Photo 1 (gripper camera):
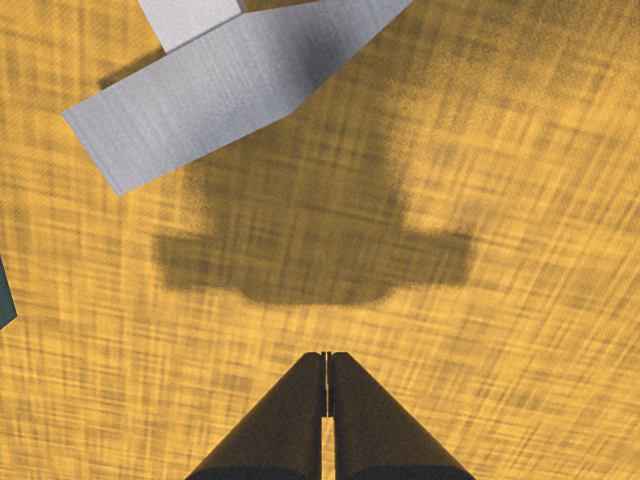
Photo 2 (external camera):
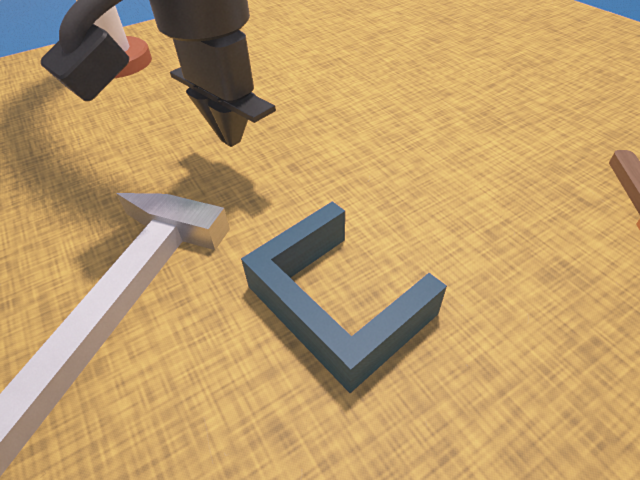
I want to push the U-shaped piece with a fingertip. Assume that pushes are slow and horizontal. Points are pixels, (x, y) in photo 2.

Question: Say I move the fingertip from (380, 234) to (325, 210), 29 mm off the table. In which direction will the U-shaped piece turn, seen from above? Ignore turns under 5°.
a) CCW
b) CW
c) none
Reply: a
